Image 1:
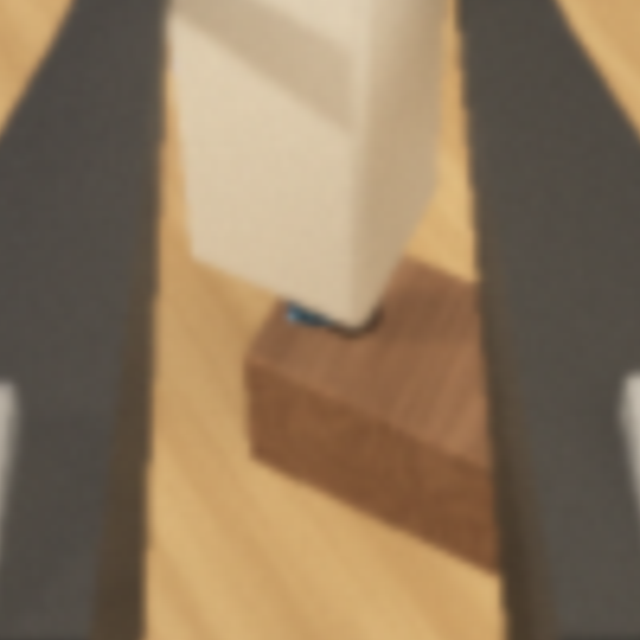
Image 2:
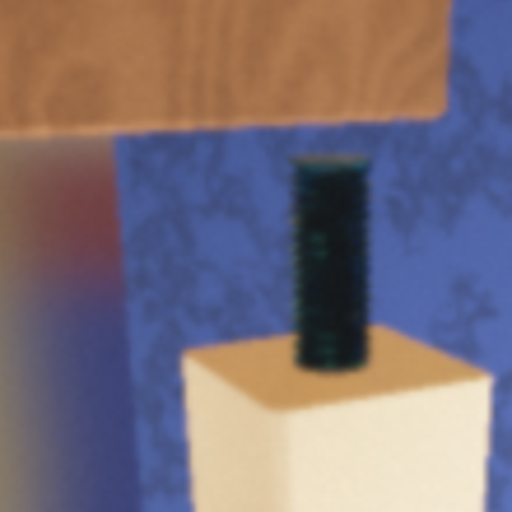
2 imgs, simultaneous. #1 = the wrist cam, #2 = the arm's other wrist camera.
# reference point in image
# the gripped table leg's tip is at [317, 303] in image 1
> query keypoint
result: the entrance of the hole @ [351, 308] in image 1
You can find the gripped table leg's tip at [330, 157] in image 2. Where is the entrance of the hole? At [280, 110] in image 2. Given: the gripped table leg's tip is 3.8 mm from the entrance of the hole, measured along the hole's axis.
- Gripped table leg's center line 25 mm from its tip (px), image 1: [315, 188]
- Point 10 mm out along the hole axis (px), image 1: [352, 265]
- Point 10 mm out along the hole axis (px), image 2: [282, 225]
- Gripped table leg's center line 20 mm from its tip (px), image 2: [331, 373]
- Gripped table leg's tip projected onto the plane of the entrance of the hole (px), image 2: [330, 112]
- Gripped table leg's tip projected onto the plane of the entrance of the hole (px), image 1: [317, 318]
